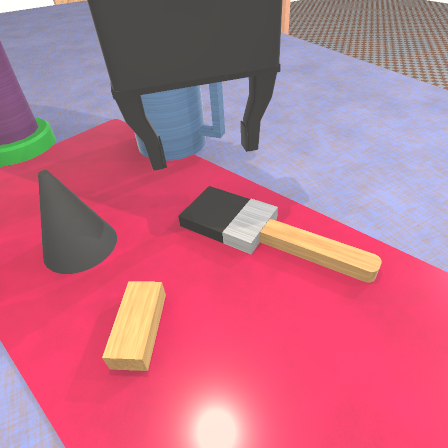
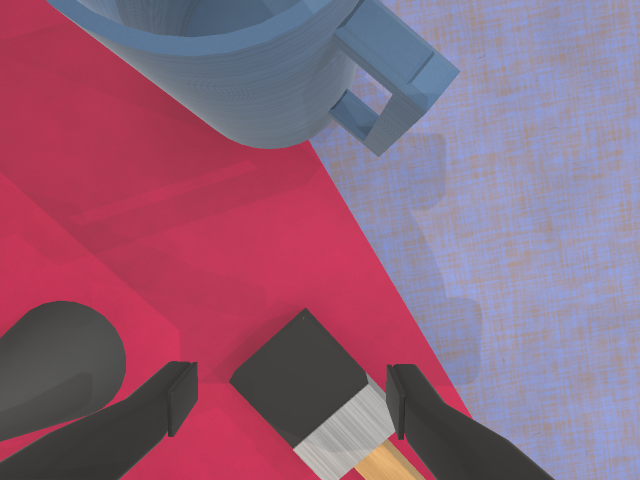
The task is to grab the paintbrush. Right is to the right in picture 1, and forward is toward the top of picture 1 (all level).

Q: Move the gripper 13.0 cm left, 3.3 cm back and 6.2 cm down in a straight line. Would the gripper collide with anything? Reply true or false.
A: true
